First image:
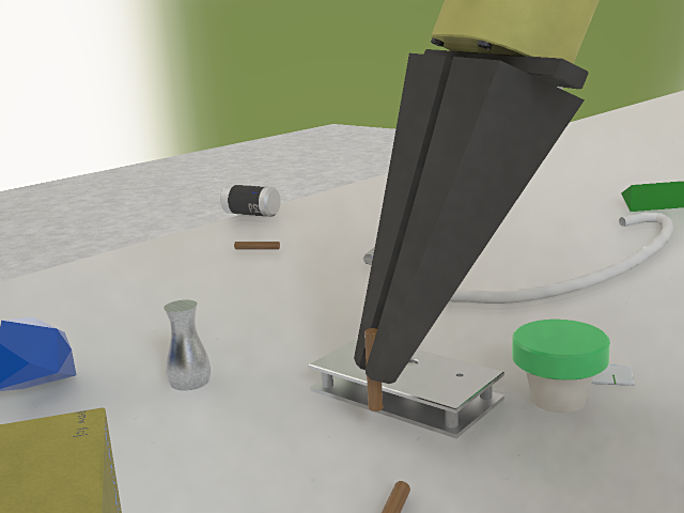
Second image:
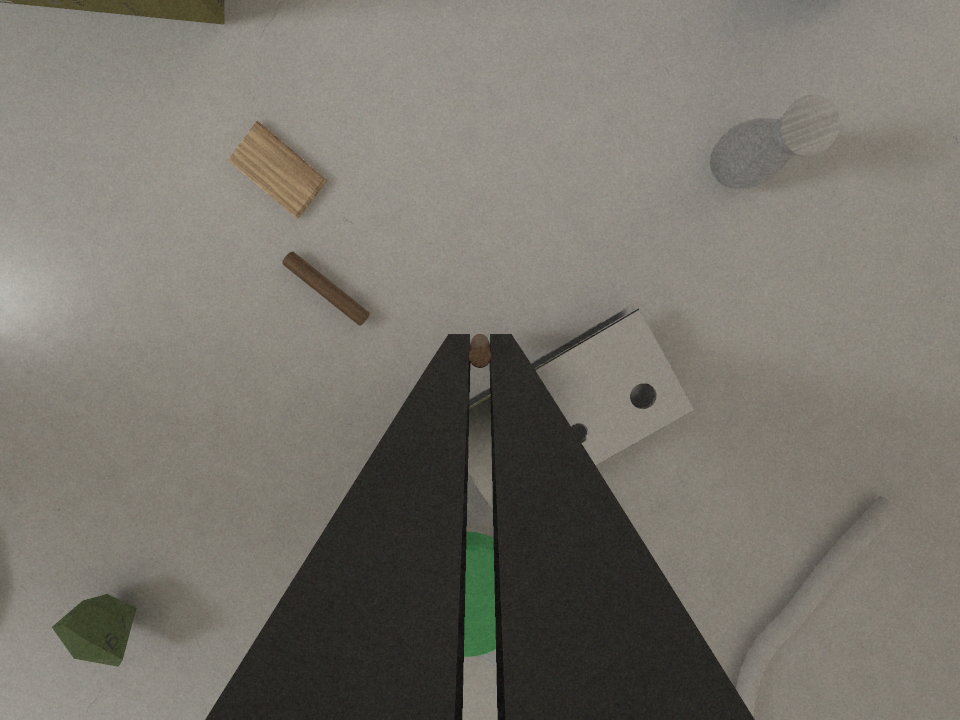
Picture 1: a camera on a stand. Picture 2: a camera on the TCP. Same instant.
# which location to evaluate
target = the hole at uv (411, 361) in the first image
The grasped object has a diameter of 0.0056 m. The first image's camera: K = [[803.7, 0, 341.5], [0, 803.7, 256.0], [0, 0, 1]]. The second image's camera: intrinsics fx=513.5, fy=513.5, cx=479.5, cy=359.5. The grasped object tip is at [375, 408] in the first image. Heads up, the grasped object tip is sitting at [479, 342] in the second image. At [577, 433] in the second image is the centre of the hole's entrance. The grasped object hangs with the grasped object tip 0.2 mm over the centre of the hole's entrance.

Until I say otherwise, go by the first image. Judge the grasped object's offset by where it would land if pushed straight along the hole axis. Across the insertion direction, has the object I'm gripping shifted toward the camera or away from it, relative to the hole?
It has shifted toward the camera.
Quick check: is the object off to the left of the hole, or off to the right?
It's off to the left.
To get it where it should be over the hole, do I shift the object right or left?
right
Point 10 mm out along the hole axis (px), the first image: [410, 340]
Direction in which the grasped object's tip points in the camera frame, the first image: [0.05, 0.95, 0.30]
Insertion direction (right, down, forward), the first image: [0.05, 0.95, 0.30]
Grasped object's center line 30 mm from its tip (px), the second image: [479, 356]
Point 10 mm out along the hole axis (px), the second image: [584, 443]
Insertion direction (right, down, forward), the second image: [0.00, -0.15, 0.99]
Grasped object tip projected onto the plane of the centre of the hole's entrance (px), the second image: [479, 342]
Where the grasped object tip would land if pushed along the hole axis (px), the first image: [375, 408]
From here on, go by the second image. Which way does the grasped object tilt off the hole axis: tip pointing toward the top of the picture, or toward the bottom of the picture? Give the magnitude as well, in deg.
0.0°
